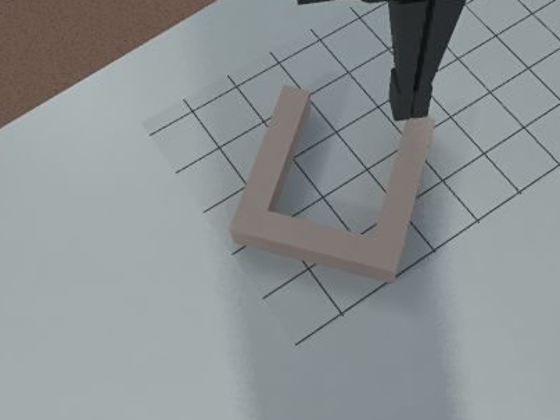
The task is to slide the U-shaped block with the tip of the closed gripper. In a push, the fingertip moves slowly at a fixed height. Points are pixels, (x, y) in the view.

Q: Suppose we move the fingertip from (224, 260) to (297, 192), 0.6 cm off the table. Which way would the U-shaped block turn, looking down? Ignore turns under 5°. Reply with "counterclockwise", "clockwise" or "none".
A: clockwise
